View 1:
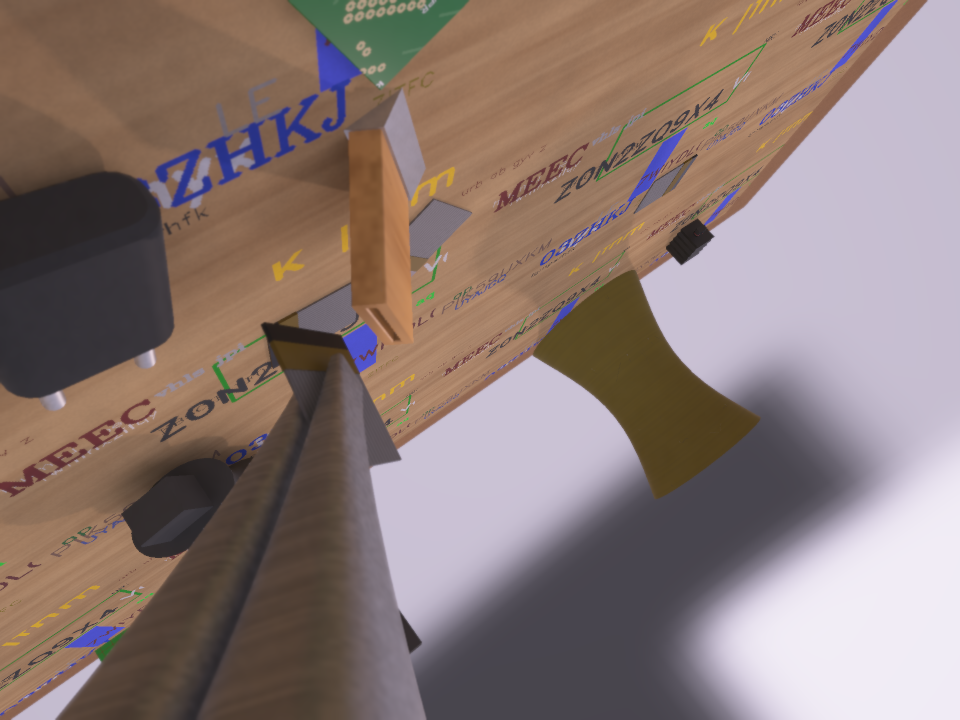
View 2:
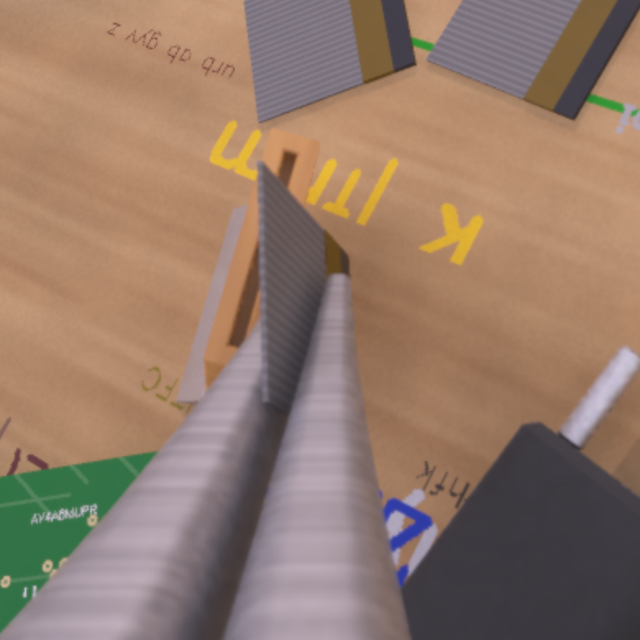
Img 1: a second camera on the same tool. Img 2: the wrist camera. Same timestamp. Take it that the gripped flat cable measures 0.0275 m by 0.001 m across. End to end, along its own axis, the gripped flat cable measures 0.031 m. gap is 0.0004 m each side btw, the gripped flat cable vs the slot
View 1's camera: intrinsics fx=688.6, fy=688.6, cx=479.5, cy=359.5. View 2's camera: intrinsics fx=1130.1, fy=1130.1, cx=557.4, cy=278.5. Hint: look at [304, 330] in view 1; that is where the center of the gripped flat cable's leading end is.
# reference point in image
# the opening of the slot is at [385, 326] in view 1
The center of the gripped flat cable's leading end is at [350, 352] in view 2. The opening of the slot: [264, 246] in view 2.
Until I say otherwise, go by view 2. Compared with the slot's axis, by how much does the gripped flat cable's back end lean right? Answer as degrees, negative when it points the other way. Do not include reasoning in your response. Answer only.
-24

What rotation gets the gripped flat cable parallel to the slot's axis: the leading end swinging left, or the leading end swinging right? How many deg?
24° left

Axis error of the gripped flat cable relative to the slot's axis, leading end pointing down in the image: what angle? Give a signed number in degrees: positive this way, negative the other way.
5
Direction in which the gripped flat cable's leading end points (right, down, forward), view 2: [0.13, 0.32, 0.94]
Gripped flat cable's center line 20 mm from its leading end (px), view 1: [346, 416]

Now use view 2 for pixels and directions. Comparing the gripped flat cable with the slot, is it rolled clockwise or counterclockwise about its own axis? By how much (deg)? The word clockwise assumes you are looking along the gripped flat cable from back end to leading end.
17° counterclockwise

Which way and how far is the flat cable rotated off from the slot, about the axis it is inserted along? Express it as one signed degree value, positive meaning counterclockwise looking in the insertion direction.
+17°
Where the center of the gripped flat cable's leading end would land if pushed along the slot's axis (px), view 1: [304, 317]
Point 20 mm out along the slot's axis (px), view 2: [270, 203]
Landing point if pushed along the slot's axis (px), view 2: [347, 356]
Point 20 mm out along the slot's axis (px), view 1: [388, 417]
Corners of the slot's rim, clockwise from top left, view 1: [367, 308], [376, 308], [401, 341], [393, 342]
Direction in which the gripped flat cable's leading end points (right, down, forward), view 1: [-0.46, -0.86, 0.21]

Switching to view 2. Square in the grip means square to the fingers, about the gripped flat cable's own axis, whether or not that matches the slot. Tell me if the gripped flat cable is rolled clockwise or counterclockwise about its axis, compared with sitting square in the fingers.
Counterclockwise

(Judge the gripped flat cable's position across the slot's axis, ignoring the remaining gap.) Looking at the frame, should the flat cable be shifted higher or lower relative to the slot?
Higher

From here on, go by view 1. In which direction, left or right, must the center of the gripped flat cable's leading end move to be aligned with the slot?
Right

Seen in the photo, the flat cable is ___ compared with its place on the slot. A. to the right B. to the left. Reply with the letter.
B

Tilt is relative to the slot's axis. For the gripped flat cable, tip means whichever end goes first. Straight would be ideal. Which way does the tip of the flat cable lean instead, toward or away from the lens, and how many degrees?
Away from the lens, 6°
